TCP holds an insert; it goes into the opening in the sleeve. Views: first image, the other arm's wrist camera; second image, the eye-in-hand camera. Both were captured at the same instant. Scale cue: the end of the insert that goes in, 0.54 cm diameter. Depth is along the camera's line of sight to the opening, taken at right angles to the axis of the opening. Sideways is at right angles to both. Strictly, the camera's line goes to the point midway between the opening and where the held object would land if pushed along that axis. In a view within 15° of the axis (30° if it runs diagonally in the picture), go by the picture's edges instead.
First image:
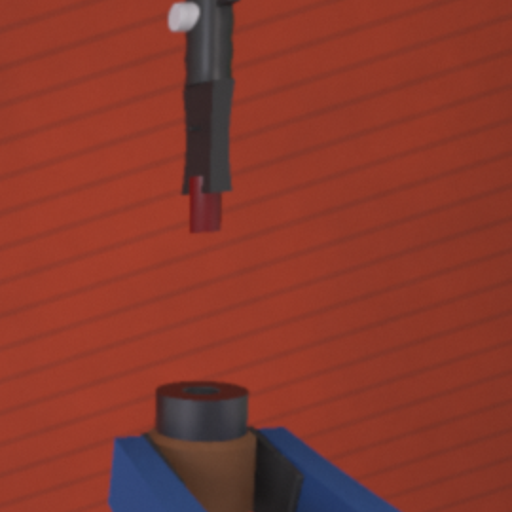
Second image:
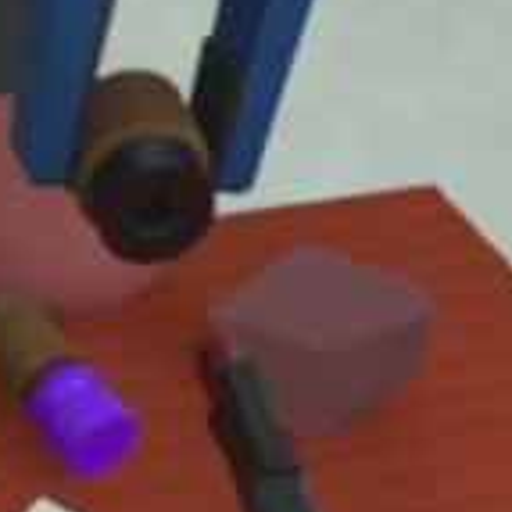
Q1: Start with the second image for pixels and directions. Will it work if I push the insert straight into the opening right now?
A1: Yes. It's lined up and straight, so slide it straight in.
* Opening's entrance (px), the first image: (201, 390)
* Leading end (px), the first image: (205, 231)
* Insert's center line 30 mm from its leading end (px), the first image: (208, 54)
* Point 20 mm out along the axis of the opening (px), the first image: (203, 285)
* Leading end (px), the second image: (214, 355)
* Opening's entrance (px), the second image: (157, 216)
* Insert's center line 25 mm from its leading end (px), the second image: (274, 499)
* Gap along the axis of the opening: 29.6 mm
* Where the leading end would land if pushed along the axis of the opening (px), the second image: (157, 216)
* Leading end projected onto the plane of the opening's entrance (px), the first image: (201, 390)
